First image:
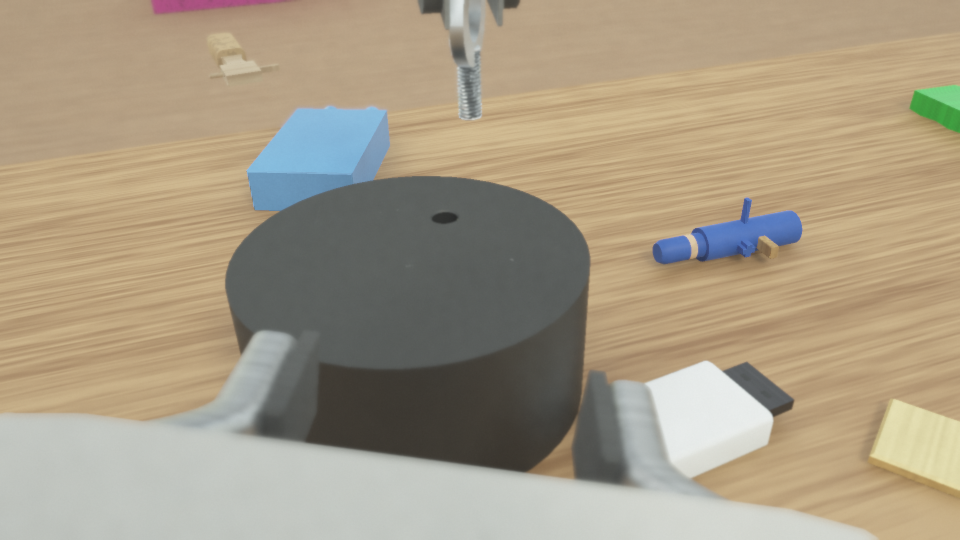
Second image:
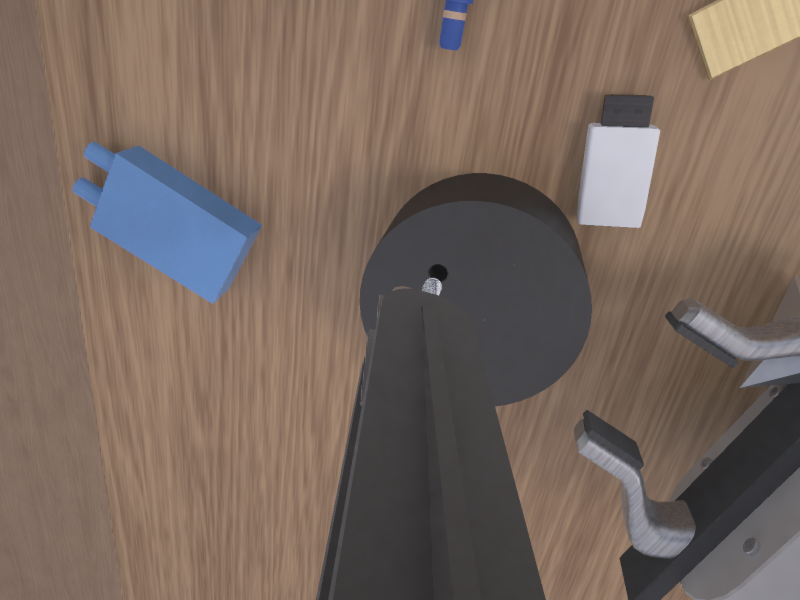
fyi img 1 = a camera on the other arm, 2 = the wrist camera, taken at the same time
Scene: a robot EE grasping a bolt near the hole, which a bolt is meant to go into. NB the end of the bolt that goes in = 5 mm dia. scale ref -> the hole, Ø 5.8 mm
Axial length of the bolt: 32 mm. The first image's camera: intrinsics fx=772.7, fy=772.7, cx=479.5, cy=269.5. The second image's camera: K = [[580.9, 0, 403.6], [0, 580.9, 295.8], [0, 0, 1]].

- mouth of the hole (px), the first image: [444, 216]
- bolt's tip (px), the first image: [470, 116]
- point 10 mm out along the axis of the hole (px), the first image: [442, 176]
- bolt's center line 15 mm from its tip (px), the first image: [468, 44]
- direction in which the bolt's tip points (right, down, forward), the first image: [0.02, 0.84, 0.54]
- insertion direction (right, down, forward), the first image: [0.02, 0.84, 0.54]
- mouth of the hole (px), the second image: [438, 273]
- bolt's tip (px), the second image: [433, 285]
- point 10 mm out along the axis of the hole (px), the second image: [433, 286]
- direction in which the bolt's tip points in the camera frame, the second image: [0.18, -0.43, 0.88]
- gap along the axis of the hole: 22.8 mm
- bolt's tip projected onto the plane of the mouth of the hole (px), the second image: [442, 255]
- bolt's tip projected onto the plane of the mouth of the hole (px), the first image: [473, 212]
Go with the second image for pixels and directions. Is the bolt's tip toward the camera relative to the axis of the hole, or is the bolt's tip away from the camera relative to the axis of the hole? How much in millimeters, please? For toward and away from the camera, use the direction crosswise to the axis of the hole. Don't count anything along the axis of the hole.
6.5 mm toward
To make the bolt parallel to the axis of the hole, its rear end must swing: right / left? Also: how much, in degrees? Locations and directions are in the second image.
0.0°
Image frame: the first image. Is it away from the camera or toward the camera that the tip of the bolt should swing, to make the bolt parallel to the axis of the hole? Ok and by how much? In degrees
0.0°
